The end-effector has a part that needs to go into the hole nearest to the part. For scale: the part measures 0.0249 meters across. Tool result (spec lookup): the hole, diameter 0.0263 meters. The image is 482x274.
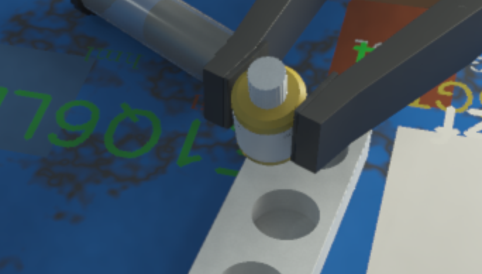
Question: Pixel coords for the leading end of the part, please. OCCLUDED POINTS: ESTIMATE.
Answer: (271, 137)
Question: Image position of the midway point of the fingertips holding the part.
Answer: (259, 121)
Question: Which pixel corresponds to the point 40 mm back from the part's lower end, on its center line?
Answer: (267, 78)
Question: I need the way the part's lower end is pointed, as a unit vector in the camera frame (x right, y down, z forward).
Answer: [0.15, 0.33, 0.93]
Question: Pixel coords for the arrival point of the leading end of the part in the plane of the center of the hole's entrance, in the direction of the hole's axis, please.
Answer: (268, 202)
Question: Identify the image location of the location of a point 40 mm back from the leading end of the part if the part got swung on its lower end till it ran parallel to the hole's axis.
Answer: (276, 47)
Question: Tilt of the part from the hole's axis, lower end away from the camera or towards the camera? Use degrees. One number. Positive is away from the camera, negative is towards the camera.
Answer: 18
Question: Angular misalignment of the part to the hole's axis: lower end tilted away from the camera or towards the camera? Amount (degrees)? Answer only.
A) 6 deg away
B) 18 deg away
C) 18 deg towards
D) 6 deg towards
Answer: B
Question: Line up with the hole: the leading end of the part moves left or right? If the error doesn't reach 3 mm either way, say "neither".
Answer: right
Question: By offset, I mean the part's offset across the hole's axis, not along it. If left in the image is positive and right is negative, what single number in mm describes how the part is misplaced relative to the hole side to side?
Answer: +7.0 mm
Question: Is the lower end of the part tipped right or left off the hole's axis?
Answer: right
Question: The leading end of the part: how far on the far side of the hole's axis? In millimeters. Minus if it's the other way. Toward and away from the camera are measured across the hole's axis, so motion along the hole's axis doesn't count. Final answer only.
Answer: 5.4
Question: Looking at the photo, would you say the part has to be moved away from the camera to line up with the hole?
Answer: No
